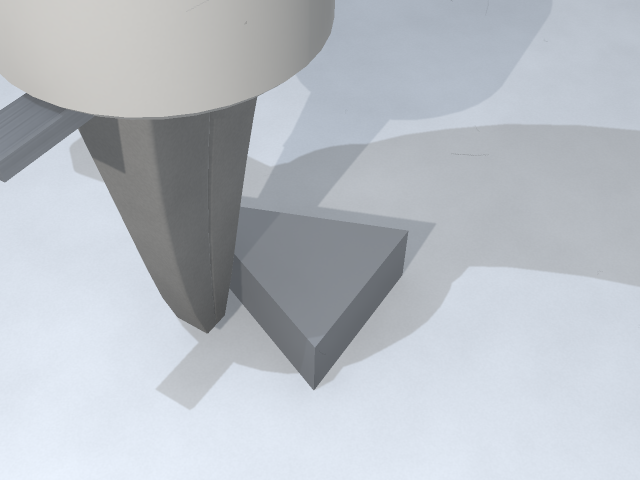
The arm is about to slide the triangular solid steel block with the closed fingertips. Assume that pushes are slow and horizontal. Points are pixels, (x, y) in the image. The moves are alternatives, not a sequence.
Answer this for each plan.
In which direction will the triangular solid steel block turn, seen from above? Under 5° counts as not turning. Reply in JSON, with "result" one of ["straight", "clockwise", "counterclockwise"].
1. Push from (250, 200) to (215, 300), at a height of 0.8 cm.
{"result": "counterclockwise"}
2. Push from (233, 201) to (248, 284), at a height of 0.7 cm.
{"result": "counterclockwise"}
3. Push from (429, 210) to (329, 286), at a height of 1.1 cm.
{"result": "clockwise"}
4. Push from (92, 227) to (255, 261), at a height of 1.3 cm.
{"result": "clockwise"}
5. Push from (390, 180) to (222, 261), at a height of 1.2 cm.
{"result": "counterclockwise"}
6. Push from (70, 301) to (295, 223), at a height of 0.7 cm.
{"result": "clockwise"}
